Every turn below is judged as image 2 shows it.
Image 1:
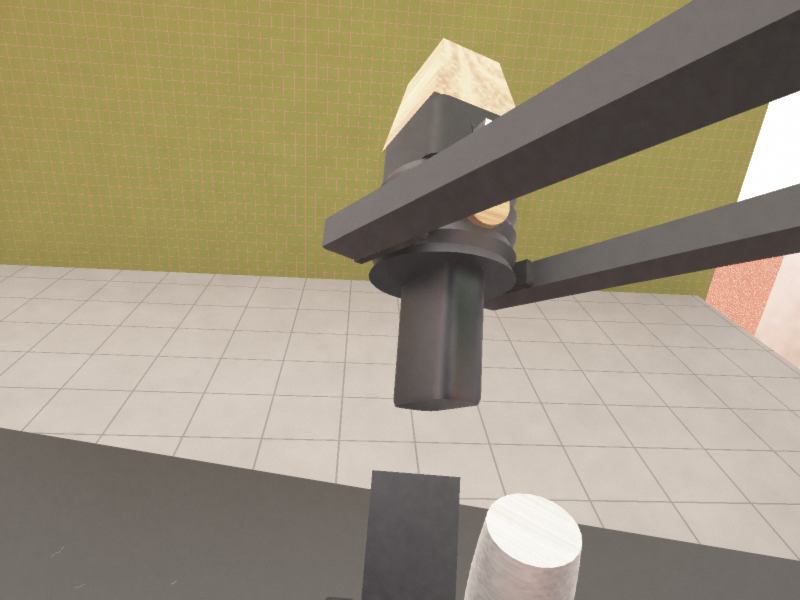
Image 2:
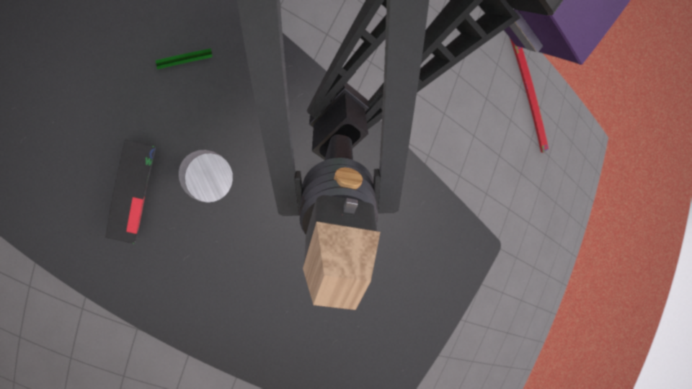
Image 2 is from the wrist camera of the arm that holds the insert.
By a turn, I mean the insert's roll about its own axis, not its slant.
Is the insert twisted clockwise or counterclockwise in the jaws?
clockwise
